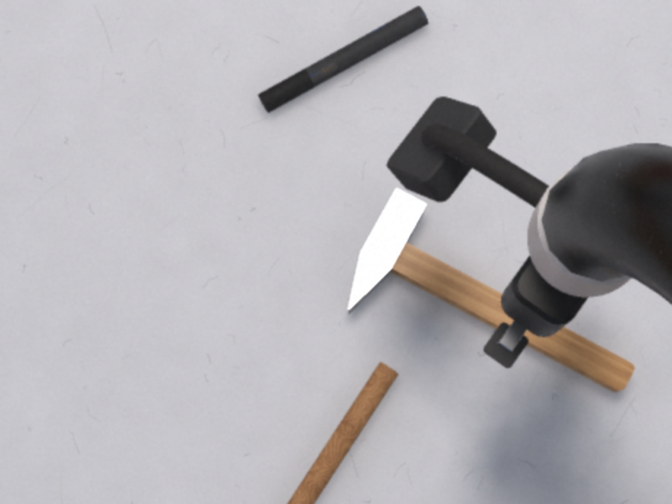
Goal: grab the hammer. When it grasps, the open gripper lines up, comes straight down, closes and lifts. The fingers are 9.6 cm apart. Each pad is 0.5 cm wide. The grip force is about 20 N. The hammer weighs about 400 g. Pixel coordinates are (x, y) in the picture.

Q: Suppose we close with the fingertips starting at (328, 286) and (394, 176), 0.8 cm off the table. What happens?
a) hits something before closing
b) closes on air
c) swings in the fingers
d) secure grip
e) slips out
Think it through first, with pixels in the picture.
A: Way in: clear.
Between the pads: nothing. They close 0.5 cm to the side of it.
Answer: b
